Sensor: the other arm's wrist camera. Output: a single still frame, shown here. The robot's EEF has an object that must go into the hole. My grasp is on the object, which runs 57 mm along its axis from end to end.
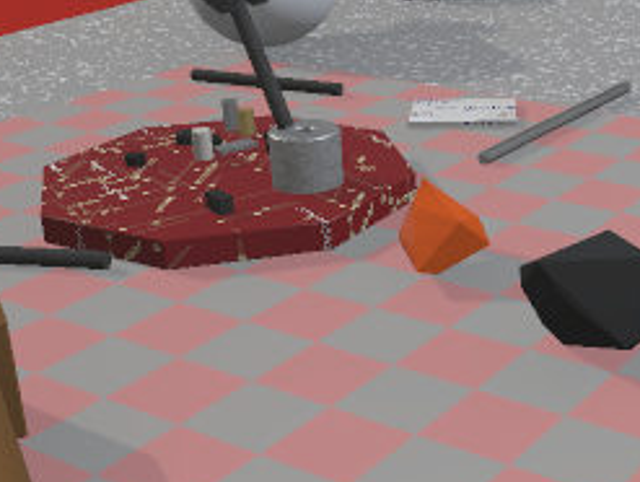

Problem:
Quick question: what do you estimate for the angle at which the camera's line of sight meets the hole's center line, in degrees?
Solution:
73

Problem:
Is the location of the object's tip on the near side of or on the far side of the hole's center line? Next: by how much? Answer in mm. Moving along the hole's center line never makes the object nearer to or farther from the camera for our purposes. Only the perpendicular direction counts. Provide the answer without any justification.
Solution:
0.8 mm to the near side

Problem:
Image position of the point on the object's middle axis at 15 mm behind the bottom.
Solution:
(262, 68)

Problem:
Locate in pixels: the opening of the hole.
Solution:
(303, 129)

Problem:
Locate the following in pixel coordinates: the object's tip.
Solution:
(286, 127)

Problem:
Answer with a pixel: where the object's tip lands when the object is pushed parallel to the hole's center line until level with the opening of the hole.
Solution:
(286, 131)

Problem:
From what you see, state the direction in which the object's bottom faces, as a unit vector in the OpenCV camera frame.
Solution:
[0.34, 0.91, 0.24]

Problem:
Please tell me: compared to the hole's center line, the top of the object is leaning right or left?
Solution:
left

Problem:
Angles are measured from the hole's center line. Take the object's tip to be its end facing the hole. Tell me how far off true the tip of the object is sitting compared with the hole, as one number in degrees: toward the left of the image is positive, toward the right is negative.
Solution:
-18°

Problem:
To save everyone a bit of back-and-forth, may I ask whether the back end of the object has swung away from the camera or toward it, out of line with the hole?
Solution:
Away

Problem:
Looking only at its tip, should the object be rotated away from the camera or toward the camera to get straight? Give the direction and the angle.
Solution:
Away from the camera, 11°

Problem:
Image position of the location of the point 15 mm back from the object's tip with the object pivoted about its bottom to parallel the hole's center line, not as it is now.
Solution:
(281, 66)
